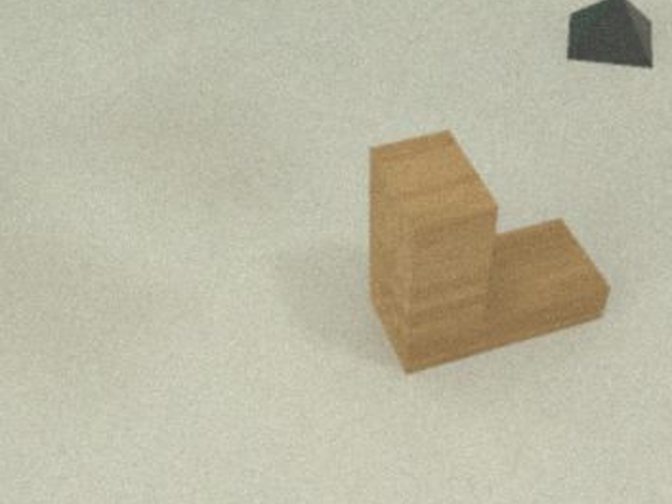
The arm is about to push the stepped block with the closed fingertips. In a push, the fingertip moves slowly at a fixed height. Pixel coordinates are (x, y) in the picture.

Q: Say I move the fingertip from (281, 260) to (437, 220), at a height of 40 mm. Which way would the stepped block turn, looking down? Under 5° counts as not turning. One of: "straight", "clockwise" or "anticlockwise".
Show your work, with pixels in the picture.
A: In the picture, it goes mostly right.
The center of mass is at (456, 266). Projected to the push's height, it's at (460, 230).
The push's line passes above the center of mass.
Pushing right, above the center of mass, turns it clockwise.
Answer: clockwise
